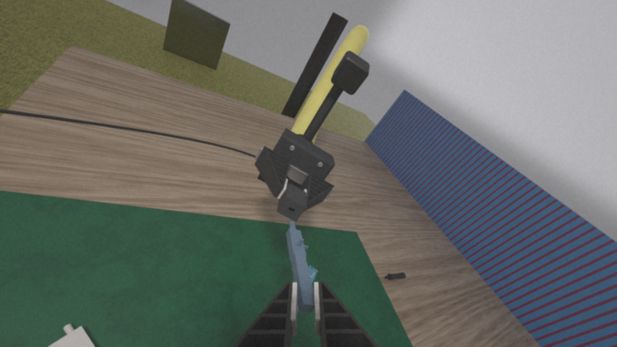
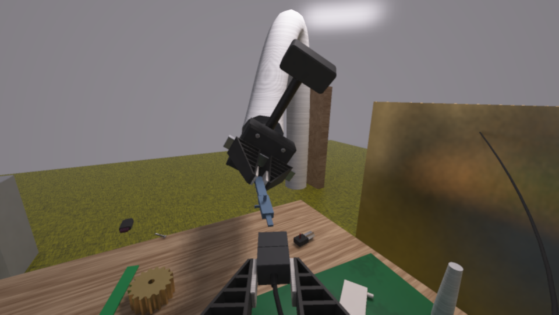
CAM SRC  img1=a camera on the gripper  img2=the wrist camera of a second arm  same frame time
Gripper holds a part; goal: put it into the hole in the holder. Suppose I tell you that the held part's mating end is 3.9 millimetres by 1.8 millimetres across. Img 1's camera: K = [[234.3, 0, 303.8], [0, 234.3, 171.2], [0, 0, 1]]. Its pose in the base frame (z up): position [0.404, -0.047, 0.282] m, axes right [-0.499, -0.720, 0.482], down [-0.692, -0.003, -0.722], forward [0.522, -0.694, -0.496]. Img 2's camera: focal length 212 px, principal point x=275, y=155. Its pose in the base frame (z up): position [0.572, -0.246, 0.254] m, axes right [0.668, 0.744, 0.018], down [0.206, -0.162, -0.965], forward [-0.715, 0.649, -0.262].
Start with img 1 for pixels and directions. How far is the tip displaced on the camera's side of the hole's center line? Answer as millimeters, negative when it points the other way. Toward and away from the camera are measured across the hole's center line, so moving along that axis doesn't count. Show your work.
Img 1: tip at x=291, y=222, hole at x=291, y=209
Img 2: tip at x=270, y=225, hole at x=272, y=241
Let g be the gap along the axis, d the offset away from img 1's camera, and s the offset to the right in img 1
s ≈ 0.8 mm
In img 1 it looks 8.8 mm out along the axis: 0.56 g + 0.83 d = 8.8
In img 2 it looks 10.1 mm out along the axis: 0.72 g - 0.63 d + 0.3 s = 10.1
Solving: g = 14.4 mm, d = 0.9 mm
Answer: -0.9

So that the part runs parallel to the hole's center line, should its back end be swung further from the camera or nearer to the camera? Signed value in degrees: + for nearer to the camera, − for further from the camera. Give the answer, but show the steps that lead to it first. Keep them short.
If it were straight, the part would be seen about 37° from end-on
It's seen about 41° from end-on
Its back end leans 41 - 37 = 4° further from the camera, so its tip points nearer to the camera
Answer: 4

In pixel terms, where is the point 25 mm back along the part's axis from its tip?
x=296, y=247

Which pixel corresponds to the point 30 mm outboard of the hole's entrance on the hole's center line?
x=289, y=235

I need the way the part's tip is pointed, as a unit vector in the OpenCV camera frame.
[-0.17, -0.47, 0.87]

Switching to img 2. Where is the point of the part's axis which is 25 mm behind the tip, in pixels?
x=264, y=203

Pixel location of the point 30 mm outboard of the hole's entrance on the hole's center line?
x=272, y=211

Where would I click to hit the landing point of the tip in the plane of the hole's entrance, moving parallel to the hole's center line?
x=271, y=241

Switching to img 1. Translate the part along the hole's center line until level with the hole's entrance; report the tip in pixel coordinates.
x=292, y=210

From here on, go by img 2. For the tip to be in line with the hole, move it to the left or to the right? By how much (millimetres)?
1.1 mm right

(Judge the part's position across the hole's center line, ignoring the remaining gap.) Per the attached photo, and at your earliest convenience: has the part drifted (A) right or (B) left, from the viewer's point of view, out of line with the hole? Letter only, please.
B
